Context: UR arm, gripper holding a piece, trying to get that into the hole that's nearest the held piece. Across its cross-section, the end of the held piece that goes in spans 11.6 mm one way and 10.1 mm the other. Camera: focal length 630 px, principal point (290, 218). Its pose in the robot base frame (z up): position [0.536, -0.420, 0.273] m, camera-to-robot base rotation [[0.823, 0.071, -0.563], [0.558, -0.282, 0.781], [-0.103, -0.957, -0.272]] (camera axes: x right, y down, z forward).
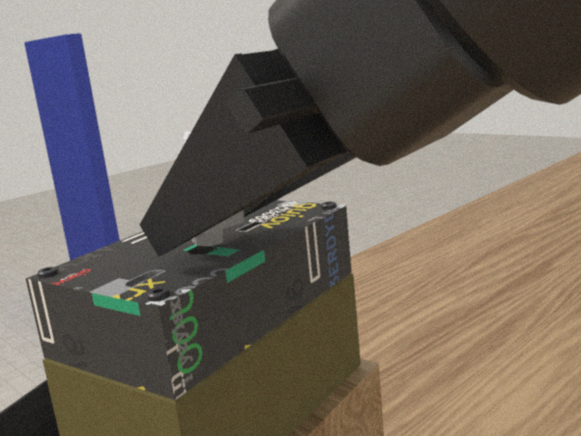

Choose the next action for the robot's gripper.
Swing the piece's tail end 6.9° to the left, pivoting on its leading end. Move the piece 2.3 mm to the left and 0.8 mm away from the viewer. Then guide it straight in.

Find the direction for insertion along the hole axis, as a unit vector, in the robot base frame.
[0.00, 0.00, -1.00]

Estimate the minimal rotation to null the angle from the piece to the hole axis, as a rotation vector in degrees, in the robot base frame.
[6, -4, 0]
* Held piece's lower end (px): (207, 242)
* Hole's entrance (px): (202, 249)
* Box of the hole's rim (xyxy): [187, 244, 217, 254]
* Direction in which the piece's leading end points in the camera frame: [-0.01, 0.97, 0.23]
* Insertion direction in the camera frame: [0.10, 0.96, 0.27]
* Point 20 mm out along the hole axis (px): (194, 197)
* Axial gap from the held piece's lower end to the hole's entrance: 2.7 mm
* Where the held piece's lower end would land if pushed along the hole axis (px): (208, 249)
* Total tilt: 7.0°
